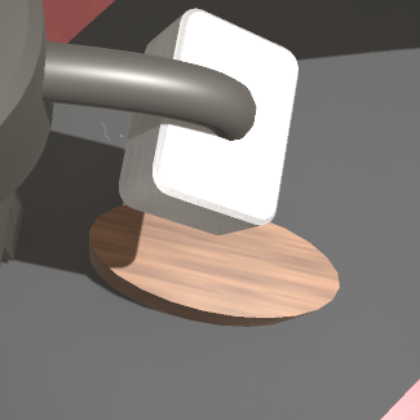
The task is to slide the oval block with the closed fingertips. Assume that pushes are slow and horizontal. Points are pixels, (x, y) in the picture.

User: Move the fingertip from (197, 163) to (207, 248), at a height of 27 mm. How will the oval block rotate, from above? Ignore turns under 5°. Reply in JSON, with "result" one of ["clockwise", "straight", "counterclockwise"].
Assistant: {"result": "straight"}
